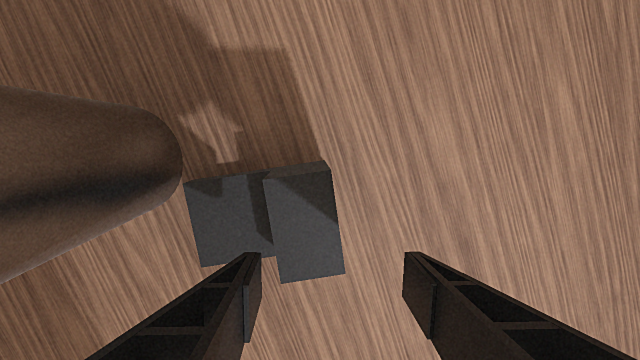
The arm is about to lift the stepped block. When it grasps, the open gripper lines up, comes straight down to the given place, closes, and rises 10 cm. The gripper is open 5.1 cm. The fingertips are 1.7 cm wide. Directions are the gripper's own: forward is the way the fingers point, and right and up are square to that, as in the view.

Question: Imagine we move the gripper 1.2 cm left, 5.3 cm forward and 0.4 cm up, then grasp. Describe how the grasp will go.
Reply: It's held firmly, and lifts cleanly.

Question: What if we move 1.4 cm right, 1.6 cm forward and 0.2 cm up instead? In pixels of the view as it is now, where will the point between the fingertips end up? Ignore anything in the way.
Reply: (363, 252)

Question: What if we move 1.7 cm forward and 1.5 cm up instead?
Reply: (330, 220)

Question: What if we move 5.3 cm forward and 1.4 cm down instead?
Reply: (323, 252)

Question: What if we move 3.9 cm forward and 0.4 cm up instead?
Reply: (326, 228)

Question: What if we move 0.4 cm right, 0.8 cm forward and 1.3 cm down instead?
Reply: (340, 297)
